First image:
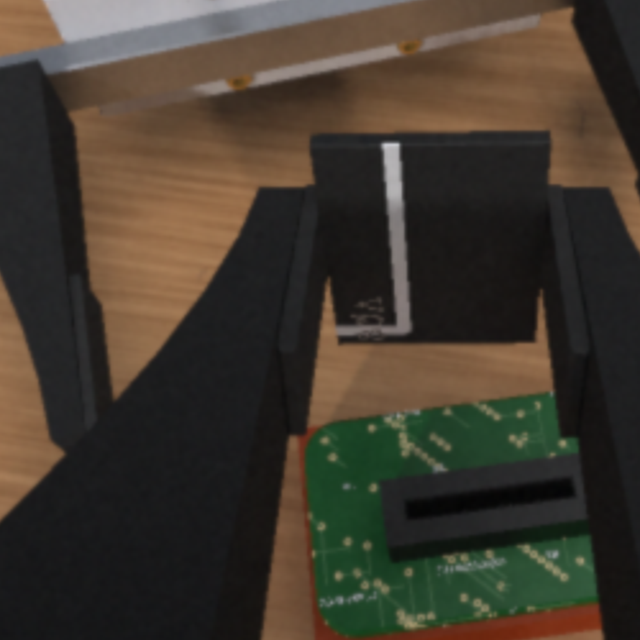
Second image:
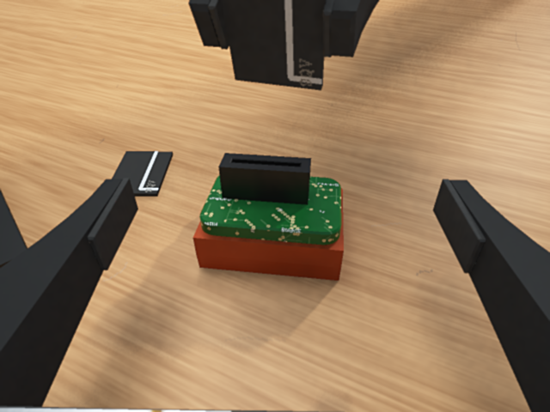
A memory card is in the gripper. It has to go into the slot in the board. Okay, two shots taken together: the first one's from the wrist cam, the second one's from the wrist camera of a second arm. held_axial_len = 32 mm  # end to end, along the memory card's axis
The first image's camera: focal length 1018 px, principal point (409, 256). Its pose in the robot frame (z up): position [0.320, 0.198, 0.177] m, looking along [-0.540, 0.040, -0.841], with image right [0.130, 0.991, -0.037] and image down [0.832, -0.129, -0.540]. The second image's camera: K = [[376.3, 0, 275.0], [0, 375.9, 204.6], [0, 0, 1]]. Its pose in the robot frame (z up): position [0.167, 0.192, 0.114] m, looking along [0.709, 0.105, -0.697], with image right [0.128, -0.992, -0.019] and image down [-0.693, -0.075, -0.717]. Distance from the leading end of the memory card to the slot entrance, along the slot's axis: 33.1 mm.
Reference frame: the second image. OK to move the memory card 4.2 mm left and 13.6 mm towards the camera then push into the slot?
Not yet. That move goes the wrong way. Swing the memory card's rear end 3° right and 17° away from the camera, pivoting on its leading end. Twist it 8° counterclockwise, as seen from its rear end. Move the memory card 4.2 mm left and 13.6 mm away from the camera. Then push it straight in.
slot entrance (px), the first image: (490, 498)
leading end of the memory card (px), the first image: (436, 338)
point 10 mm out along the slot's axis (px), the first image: (493, 481)
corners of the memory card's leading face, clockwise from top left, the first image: (339, 332), (534, 331), (535, 344), (338, 345)
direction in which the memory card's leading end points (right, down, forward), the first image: [0.04, 0.68, 0.73]
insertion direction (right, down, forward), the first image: [0.02, 0.44, 0.90]
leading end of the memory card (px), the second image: (278, 83)
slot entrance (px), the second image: (265, 162)
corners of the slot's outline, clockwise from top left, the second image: (232, 158), (300, 162), (300, 166), (230, 162)
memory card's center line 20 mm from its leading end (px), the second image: (273, 9)
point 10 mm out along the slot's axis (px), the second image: (265, 136)
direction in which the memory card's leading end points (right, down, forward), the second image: [0.06, 0.58, 0.81]
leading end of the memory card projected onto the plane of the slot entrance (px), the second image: (278, 184)
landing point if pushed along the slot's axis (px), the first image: (436, 419)

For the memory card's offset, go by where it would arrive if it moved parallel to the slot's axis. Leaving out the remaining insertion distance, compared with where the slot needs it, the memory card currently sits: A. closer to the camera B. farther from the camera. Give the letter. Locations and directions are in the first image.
B

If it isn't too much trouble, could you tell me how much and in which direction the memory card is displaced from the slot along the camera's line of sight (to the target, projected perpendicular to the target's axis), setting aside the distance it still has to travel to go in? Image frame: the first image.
11.0 mm away from the camera

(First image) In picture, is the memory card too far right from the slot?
No

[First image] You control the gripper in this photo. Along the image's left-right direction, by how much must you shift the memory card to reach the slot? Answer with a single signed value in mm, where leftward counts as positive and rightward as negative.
-9.1 mm
